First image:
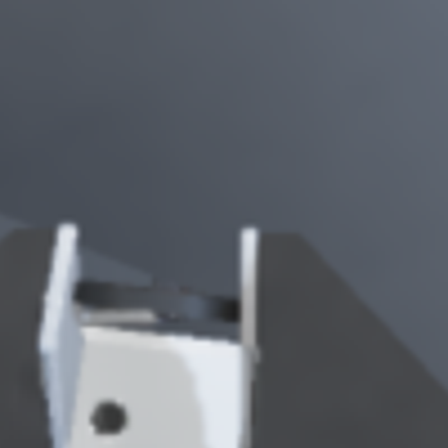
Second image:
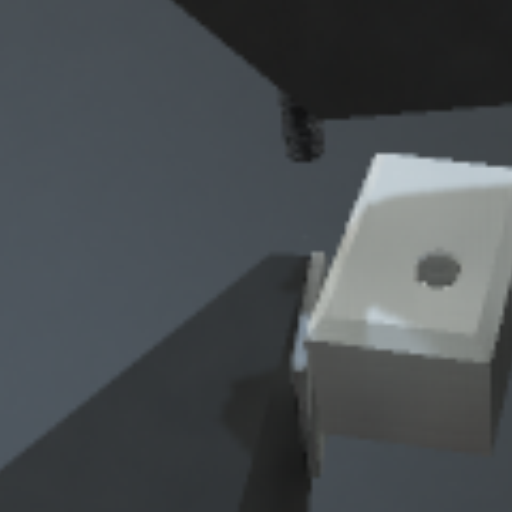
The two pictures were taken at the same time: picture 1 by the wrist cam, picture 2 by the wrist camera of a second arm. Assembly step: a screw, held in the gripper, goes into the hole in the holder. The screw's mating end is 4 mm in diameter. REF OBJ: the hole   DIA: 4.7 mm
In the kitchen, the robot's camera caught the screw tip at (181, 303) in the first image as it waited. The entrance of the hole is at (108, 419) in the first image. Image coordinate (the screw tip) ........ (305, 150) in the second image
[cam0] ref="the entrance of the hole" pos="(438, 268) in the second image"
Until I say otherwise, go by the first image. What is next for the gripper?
Tilt the screw's rear end 3° right and 2° up in the image, pivoting on its tip. Move the screw 9.3 mm left and 14.4 mm down in the image. Then push it straight in.
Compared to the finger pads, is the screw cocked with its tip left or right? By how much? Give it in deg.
Right, 3°
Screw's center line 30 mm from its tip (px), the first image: (156, 300)
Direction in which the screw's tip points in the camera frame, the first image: [-0.05, 0.11, 0.99]
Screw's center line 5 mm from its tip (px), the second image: (301, 114)
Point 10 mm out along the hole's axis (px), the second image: (434, 196)
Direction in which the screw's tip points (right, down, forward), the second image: [-0.08, 0.70, 0.71]
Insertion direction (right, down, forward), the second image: [-0.04, 0.74, 0.67]
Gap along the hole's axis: 7.1 mm
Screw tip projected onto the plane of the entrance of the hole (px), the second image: (312, 201)
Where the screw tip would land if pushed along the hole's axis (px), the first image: (184, 306)
